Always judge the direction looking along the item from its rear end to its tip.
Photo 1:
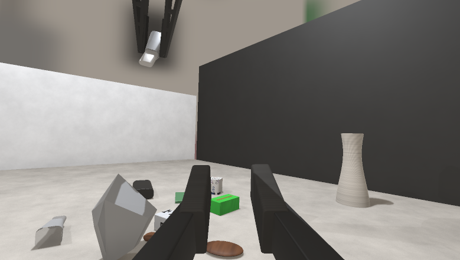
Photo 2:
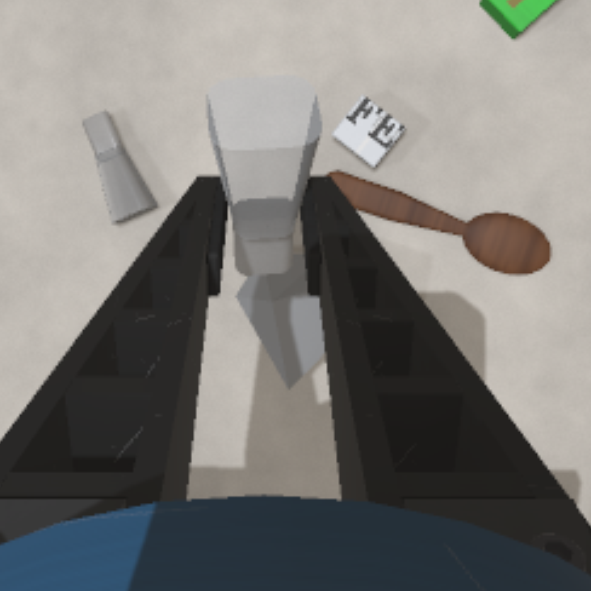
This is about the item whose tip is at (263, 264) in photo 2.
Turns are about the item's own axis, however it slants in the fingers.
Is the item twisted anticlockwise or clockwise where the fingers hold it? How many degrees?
5° anticlockwise
